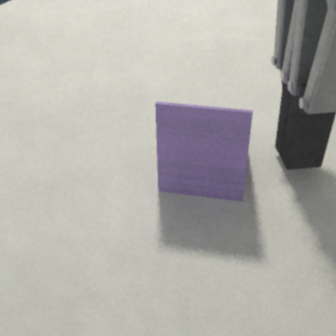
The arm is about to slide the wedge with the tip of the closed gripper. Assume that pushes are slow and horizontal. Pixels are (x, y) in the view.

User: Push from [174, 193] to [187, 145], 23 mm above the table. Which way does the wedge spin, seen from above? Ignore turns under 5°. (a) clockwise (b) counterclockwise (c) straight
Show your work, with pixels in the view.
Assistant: In the view, it goes mostly up.
The center of mass is at [204, 149]. Projected to the push's height, it's at [205, 139].
The push's line passes left of the center of mass.
Pushing up, left of the center of mass, turns it clockwise.
Answer: a
